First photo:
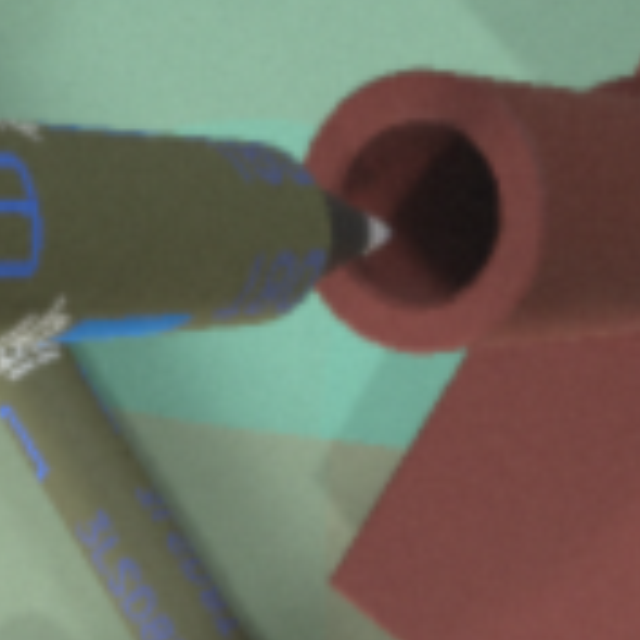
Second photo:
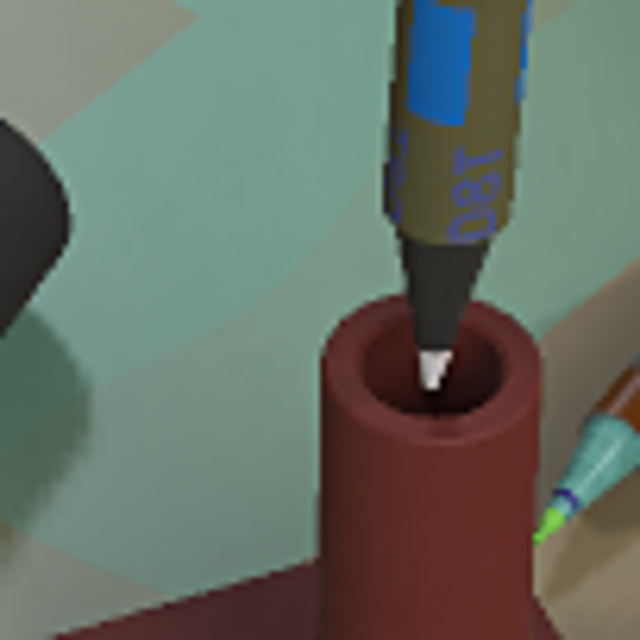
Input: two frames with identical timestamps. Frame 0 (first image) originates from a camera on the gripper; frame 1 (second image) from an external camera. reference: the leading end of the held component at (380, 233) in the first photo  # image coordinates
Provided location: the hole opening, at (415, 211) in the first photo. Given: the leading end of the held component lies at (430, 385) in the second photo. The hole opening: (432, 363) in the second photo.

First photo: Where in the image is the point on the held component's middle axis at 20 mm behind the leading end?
(241, 233)
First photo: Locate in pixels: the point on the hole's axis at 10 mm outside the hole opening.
(341, 210)
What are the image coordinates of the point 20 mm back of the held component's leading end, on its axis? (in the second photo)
(447, 198)
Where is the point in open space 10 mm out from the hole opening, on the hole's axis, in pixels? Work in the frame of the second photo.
(435, 276)
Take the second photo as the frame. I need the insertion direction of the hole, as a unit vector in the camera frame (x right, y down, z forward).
[0.03, 0.80, 0.59]
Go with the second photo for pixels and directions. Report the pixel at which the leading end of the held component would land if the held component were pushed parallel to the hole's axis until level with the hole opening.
(430, 387)
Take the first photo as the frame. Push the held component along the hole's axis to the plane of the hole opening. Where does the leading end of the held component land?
(381, 233)
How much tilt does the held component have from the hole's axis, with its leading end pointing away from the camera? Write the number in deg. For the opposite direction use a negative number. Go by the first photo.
4
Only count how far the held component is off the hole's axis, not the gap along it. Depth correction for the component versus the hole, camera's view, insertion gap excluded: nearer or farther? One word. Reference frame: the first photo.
nearer
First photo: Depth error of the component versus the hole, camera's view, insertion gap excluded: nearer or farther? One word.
farther
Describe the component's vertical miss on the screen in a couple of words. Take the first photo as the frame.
Too far down
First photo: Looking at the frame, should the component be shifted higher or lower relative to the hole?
Higher
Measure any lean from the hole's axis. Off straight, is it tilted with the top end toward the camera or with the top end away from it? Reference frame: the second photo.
Top away
